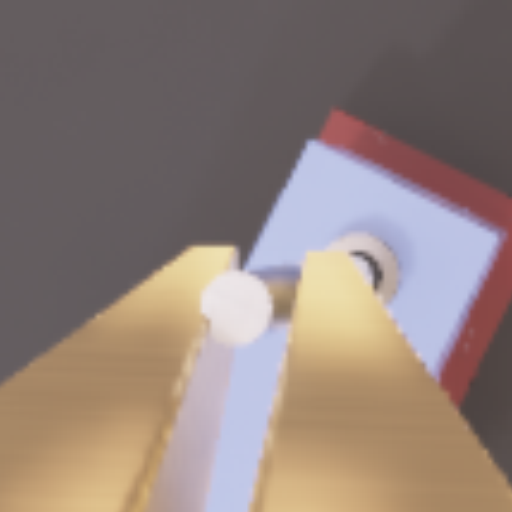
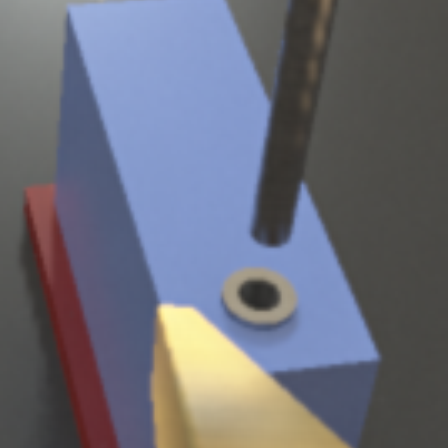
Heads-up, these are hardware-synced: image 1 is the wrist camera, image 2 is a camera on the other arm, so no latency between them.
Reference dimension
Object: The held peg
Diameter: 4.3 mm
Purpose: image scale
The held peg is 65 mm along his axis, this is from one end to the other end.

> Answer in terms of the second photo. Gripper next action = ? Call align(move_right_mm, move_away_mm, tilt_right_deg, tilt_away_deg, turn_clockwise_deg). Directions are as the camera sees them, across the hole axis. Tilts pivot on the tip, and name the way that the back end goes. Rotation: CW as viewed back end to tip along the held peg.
align(0.1, 0.0, 0, 0, 0)
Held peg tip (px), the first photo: [348, 279]
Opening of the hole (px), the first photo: [358, 275]
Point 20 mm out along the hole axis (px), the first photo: [335, 283]
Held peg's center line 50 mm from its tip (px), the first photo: [271, 299]
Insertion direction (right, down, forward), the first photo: [0.08, 0.15, 0.99]
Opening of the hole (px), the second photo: [259, 294]
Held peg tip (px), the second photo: [270, 231]
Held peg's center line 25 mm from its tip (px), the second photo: [305, 40]
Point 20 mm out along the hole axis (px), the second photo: [284, 153]
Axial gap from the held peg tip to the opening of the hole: 9.3 mm
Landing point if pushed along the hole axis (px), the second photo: [258, 294]
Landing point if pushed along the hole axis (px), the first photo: [358, 275]
